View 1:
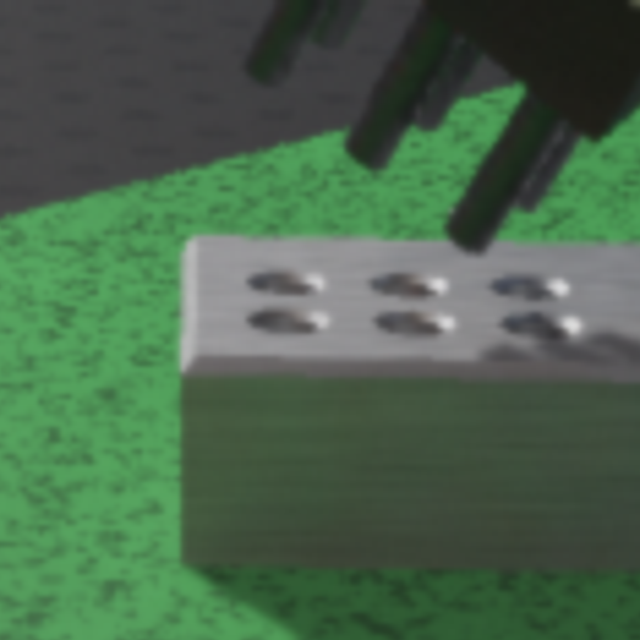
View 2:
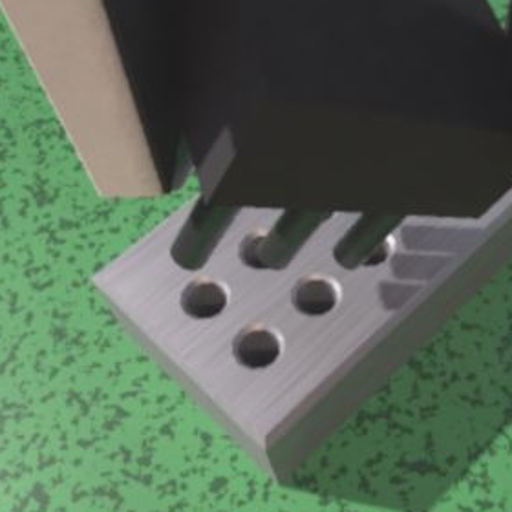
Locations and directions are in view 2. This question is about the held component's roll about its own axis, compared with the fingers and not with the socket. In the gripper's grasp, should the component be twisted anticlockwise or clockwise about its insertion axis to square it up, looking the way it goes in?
Clockwise
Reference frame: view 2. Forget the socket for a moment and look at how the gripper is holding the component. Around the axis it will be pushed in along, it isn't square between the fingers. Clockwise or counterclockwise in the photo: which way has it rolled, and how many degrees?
counterclockwise, 20 degrees
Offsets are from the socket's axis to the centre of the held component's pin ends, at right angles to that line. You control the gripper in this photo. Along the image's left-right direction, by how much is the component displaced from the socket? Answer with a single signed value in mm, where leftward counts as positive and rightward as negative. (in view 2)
+2.4 mm
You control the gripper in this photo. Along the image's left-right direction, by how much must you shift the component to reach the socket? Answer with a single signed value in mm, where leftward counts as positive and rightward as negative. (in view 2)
-2.4 mm
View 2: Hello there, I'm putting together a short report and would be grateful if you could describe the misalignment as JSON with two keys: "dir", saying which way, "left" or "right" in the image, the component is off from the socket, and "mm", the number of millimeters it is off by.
{"dir": "left", "mm": 2.4}
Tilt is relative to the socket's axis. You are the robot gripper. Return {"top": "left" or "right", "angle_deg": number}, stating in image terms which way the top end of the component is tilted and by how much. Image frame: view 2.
{"top": "right", "angle_deg": 31}
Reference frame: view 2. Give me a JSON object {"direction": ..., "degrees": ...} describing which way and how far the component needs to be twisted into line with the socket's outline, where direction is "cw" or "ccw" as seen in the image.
{"direction": "ccw", "degrees": 26}
